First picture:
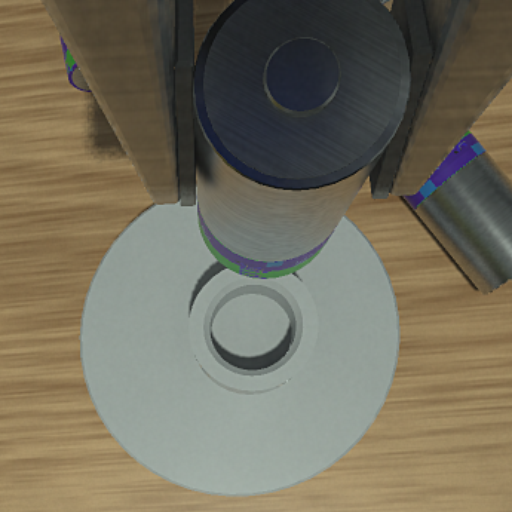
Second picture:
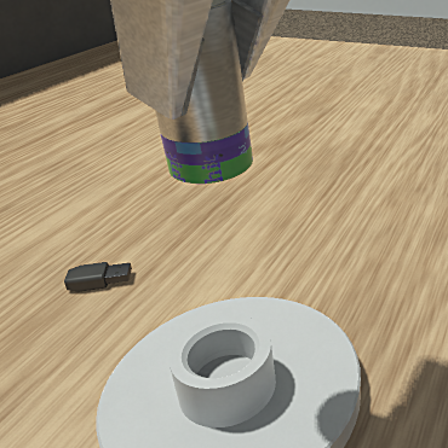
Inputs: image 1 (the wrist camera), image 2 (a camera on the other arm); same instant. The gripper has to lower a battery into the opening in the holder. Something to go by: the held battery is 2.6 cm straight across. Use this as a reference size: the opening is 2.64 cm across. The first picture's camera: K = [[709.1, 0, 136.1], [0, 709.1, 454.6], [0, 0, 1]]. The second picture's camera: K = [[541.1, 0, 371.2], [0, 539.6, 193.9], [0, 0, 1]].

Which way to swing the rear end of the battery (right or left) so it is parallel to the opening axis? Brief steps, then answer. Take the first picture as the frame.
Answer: Lower end at (265, 210)
50 mm back along its center line: (300, 80)
If it were straight, that would be at (288, 81)
The difference has a component of 12.5 px right
At about 8.49 px/mm, that's 12.5 / 8.49 = 1.5 mm
Its rear end leans asin(1.5 / 50) = 2° that way, so its lower end points left
=> left
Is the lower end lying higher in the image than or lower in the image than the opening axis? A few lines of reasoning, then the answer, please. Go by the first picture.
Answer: Lower end at (265, 210), opening at (252, 326)
Gap along the axis ≈ 83.2 mm
Pushed straight in, it lands at (251, 294)
Its miss has a component of 31.7 px toward the top of the picture
Scale that way ≈ 3.28 px/mm
Offset = 31.7 / 3.28 = 9.7 mm
=> higher
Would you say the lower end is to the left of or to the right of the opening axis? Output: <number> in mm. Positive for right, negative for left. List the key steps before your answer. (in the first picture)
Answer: Lower end at (265, 210), opening at (252, 326)
Gap along the axis ≈ 83.2 mm
Pushed straight in, it lands at (251, 294)
Its miss has a component of 1.8 px left
Scale that way ≈ 3.3 px/mm
Offset = 1.8 / 3.3 = 0.5 mm
=> -0.5
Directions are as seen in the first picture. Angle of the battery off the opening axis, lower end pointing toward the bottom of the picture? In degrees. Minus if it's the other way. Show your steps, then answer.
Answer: Lower end at (265, 210)
50 mm back along its center line: (300, 80)
If it were straight, that would be at (288, 81)
The difference has a component of 0.6 px toward the top of the picture
At about 8.44 px/mm, that's 0.6 / 8.44 = 0.1 mm
Its rear end leans asin(0.1 / 50) = 0° that way
=> 0
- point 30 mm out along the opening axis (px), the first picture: (256, 309)
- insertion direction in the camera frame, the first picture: [0.13, -0.03, 0.99]
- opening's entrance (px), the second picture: (221, 349)
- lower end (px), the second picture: (211, 164)
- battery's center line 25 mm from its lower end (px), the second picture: (198, 89)
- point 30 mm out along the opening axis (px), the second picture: (209, 289)
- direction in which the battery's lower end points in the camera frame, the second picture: [0.01, 0.86, 0.51]
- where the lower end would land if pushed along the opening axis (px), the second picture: (242, 354)
